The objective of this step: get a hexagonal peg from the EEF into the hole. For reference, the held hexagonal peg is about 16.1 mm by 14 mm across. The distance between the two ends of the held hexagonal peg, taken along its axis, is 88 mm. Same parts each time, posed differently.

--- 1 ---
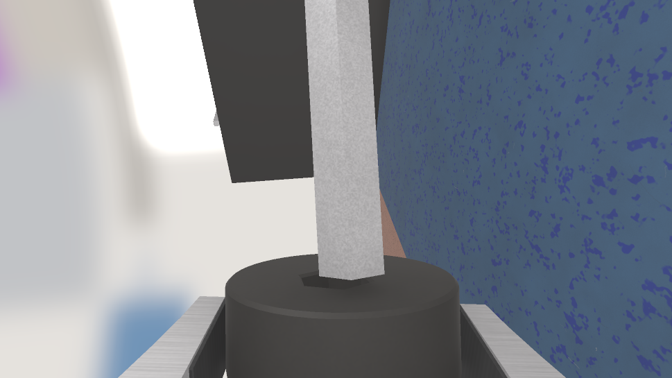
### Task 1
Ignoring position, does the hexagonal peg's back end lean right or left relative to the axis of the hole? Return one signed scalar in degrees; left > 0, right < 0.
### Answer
2
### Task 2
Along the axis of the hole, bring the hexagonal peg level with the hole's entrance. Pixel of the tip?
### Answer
[352, 288]

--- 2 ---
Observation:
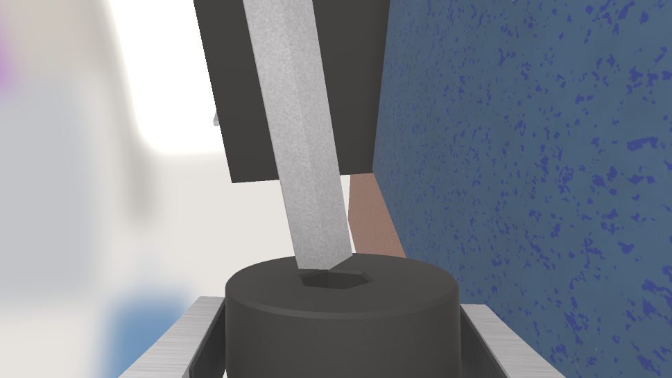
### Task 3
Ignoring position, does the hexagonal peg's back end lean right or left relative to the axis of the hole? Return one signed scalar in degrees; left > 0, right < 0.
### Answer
8
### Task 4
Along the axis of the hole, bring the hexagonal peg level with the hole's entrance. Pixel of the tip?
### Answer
[323, 275]

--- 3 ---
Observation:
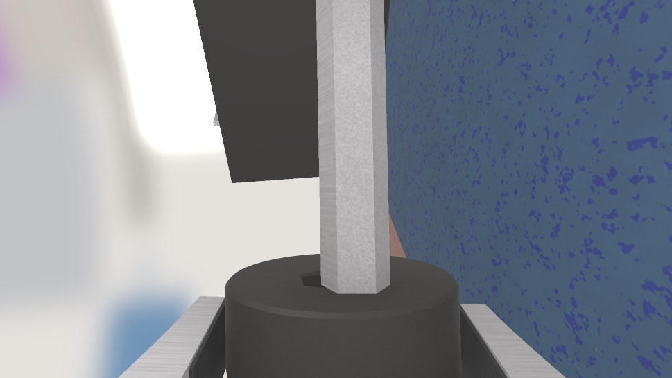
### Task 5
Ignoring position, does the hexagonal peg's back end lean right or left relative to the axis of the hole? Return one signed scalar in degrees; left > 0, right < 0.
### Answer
0
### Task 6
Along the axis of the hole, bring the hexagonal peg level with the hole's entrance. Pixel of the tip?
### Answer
[355, 285]
